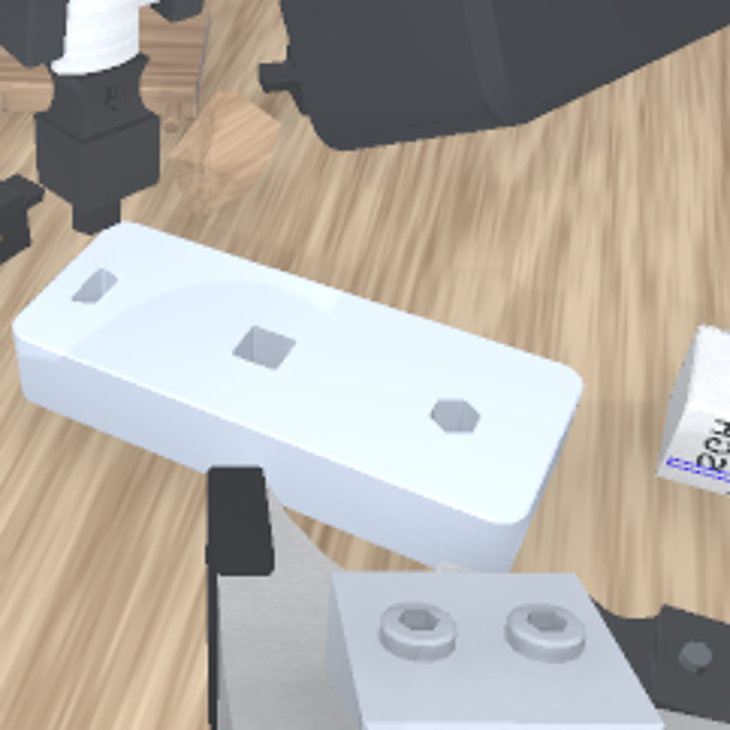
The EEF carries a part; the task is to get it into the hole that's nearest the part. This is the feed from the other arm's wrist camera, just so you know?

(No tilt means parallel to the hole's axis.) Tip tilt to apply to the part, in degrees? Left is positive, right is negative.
-3°
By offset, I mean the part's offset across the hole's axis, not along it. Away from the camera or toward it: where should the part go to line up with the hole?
Toward it
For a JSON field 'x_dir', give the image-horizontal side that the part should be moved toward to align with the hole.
left
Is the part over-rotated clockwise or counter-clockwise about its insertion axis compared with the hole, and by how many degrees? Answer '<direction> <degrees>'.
clockwise 19
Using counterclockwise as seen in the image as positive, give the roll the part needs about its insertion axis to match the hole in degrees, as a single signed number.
19
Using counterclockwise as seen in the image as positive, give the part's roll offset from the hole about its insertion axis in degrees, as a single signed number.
-19
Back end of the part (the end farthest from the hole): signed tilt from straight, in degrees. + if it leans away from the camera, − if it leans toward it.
4°
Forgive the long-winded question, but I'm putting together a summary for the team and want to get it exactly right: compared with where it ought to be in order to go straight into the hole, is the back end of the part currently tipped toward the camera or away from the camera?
Away
